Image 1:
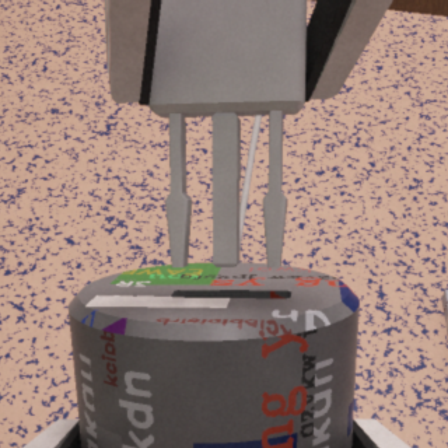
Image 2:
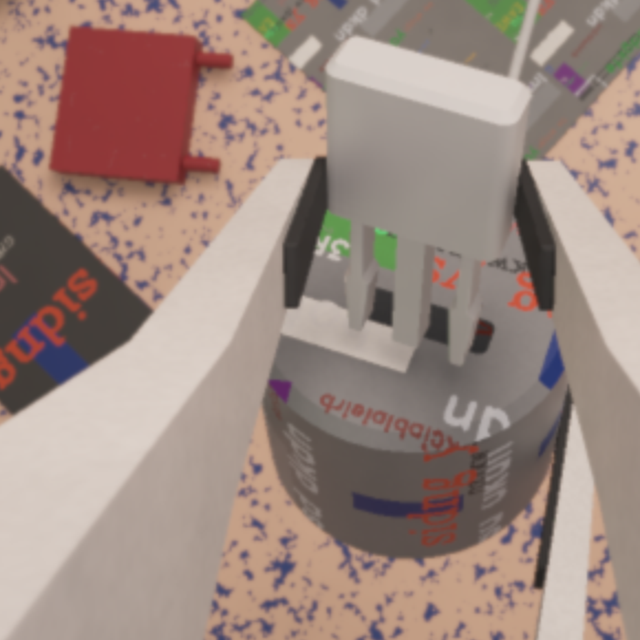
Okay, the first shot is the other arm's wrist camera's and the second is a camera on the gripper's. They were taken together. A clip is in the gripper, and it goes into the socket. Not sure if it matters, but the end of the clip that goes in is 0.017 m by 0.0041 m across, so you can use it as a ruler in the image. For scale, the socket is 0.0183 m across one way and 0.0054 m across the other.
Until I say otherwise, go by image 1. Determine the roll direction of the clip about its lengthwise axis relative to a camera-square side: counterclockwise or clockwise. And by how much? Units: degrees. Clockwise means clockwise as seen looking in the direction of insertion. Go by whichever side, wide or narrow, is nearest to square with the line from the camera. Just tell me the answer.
clockwise, 8°

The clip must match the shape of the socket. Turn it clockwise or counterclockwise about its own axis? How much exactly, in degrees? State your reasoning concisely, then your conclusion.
Across its tip, its midline runs from (174, 266) to (280, 266)
Matched to the socket, that would run from (173, 266) to (280, 266)
So it's rolled about 2° clockwise
Final answer: counterclockwise, 2°

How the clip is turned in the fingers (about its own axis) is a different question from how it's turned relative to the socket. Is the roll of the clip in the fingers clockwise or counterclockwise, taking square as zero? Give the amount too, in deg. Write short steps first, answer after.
Across its tip, its midline runs from (174, 266) to (280, 266)
Square in the fingers, that would run from (173, 267) to (278, 265)
So it's rolled about 21° clockwise
Final answer: clockwise, 21°

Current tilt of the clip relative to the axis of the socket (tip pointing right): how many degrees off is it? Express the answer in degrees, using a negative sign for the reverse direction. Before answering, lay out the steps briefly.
Tip at (226, 266)
30 mm back along its center line: (226, 36)
If it were straight, that would be at (223, 31)
The difference has a component of 2.6 px right
At about 7.7 px/mm, that's 2.6 / 7.7 = 0.3 mm
Its tail end leans asin(0.3 / 30) = 1° that way, so its tip points left
Final answer: -1

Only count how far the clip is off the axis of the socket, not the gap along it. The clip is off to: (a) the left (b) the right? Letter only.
a

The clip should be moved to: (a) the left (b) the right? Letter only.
b

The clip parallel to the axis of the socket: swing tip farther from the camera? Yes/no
yes

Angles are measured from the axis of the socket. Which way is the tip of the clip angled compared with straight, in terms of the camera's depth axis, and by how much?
Toward the camera, 8°

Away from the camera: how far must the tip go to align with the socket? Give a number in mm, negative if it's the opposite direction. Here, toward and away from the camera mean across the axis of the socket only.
6.0
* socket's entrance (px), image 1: (231, 294)
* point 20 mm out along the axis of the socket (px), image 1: (229, 155)
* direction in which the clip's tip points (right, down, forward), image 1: [0.01, 0.97, 0.26]
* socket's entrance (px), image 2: (425, 319)
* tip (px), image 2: (410, 335)
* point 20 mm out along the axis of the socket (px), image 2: (427, 230)
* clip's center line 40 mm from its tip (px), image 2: (427, 91)
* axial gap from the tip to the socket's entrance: 5.4 mm
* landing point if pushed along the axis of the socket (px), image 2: (410, 357)
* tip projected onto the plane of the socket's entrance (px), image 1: (227, 303)
